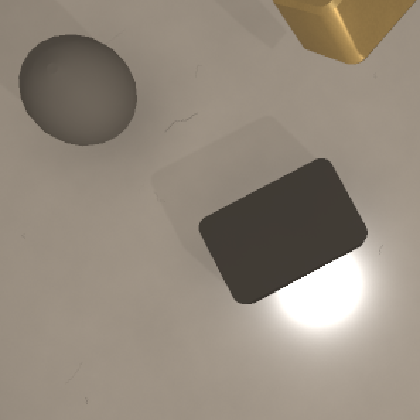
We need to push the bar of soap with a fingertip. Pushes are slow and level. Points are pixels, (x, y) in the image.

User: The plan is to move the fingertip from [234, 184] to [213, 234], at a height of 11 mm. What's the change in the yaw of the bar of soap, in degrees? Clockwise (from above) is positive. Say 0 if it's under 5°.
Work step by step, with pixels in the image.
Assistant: In the image, it goes mostly down.
The center of mass is at [285, 232].
The push's line passes left of the center of mass.
Pushing down, left of the center of mass, turns it counterclockwise.
Answer: -19
